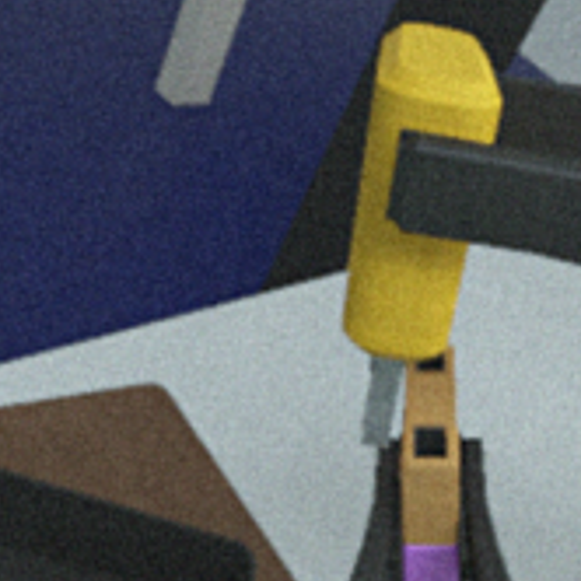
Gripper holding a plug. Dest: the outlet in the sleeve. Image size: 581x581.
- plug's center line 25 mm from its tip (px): (403, 254)
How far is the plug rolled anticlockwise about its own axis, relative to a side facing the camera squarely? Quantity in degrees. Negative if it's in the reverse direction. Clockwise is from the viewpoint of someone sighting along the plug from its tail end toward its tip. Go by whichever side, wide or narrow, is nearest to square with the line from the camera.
3
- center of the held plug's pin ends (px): (377, 398)
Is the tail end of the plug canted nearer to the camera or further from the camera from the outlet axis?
further
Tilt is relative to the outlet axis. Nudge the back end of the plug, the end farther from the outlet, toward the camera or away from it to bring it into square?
Toward the camera
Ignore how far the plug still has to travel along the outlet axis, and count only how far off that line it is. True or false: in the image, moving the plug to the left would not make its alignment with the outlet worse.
False
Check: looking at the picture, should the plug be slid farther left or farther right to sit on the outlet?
Farther right
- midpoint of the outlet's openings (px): (430, 398)
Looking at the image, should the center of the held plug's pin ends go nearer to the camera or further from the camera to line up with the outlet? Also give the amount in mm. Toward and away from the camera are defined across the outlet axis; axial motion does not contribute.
5.5 mm further
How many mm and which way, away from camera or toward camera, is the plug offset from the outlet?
5.5 mm toward the camera.
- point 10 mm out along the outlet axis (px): (430, 350)
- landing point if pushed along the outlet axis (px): (378, 420)
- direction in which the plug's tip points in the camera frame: [-0.18, 0.85, 0.50]
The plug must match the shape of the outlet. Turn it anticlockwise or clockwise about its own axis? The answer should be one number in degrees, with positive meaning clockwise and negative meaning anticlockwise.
0
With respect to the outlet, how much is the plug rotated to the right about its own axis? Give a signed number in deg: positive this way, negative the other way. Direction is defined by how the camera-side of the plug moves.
0
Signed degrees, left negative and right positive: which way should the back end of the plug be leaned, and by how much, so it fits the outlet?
-11°
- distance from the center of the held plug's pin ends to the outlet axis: 10.2 mm
